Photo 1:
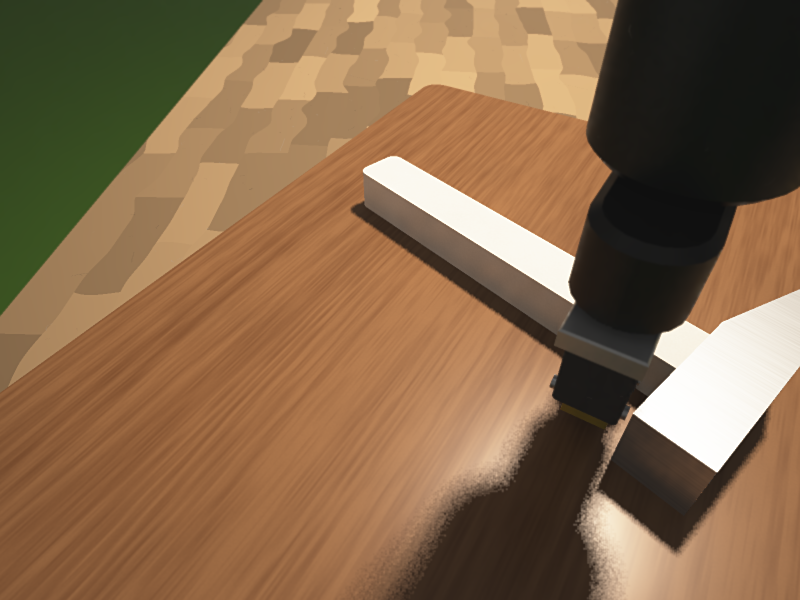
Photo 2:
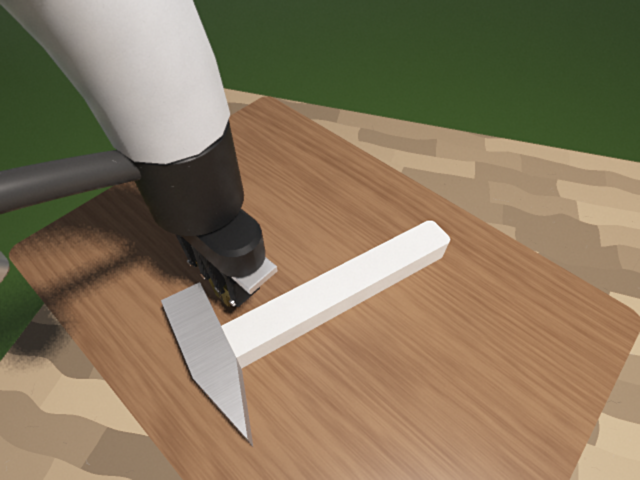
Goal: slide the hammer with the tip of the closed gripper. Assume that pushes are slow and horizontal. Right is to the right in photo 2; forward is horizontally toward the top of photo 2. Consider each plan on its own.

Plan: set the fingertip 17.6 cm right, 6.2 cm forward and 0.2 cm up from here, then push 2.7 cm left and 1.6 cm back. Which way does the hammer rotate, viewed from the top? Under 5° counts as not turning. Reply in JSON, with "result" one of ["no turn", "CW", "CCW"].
{"result": "no turn"}

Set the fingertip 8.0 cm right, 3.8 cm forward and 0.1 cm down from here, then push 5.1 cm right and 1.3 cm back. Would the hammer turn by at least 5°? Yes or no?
Yes

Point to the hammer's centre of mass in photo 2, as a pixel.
(223, 344)

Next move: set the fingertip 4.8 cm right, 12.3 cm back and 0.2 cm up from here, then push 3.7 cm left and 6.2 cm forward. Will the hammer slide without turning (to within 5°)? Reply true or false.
false

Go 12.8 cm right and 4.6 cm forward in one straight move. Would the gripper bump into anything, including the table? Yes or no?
Yes

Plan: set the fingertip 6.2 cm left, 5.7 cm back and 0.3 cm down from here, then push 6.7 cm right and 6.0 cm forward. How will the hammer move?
It slides, and turns clockwise by about 50° (seen from above).
